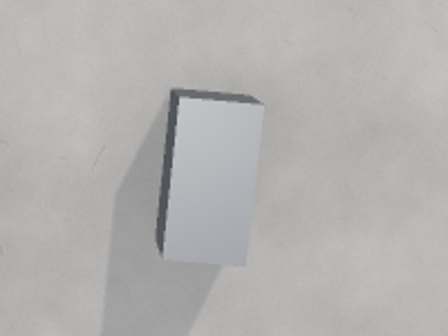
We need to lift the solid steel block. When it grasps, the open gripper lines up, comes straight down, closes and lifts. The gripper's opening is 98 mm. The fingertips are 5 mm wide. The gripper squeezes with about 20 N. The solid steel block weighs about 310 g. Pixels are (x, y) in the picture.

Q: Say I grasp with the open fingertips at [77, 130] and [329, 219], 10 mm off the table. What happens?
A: It's held firmly, and lifts cleanly.
